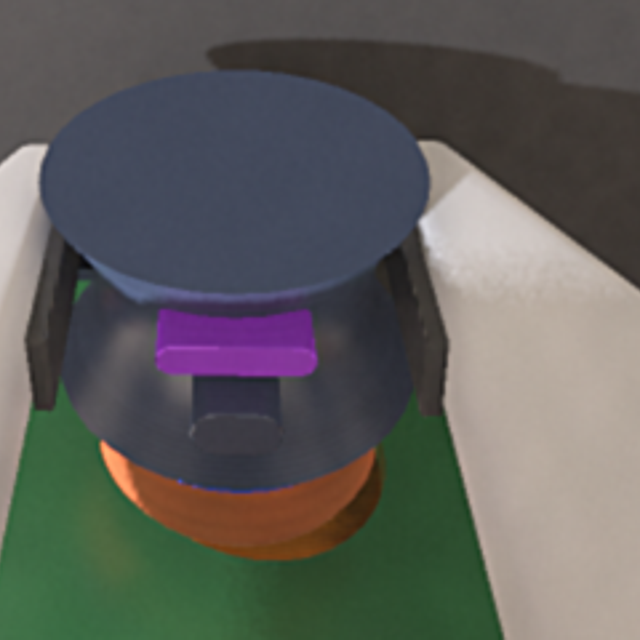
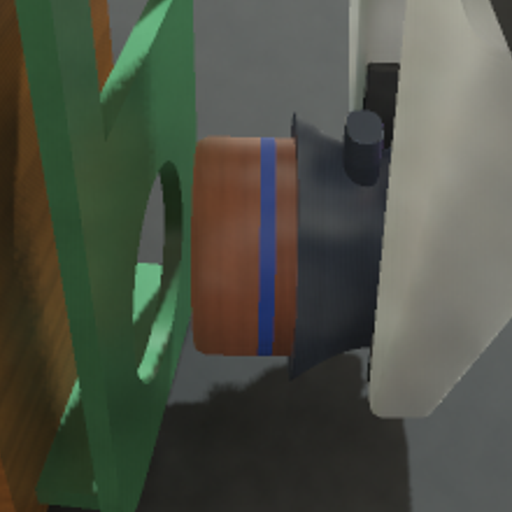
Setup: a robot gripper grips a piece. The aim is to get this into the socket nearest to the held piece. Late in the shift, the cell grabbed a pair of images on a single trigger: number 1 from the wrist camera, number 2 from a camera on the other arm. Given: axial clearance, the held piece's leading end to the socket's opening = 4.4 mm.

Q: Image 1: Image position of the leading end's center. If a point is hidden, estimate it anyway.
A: [236, 429]

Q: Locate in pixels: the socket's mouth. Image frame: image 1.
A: [250, 437]

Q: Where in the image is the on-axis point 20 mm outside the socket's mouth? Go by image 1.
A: [275, 288]

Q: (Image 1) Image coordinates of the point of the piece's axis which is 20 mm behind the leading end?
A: [233, 271]

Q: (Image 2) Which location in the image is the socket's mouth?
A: [160, 272]

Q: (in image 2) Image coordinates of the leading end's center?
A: [197, 246]

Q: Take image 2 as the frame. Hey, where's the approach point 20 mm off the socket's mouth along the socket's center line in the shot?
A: [317, 289]

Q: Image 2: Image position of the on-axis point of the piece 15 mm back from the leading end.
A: [316, 248]

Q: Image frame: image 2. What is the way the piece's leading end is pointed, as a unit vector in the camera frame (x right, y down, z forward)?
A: [-1.00, -0.01, -0.09]

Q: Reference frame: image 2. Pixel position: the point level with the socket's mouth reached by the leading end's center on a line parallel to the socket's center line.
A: [162, 242]

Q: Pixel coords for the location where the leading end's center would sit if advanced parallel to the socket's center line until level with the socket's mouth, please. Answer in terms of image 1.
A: [231, 460]

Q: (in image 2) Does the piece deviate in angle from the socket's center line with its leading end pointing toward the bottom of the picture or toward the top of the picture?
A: Down

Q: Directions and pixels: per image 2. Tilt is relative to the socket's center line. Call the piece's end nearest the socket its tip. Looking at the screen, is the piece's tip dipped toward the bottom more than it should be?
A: Yes

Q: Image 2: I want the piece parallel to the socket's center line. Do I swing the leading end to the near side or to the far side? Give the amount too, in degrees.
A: 6° to the far side

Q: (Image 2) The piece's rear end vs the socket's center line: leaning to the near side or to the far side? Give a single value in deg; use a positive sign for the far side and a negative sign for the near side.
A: 6

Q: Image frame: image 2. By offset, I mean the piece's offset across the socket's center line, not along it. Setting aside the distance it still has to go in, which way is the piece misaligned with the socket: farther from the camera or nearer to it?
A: Nearer

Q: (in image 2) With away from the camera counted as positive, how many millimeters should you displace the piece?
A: 1 mm
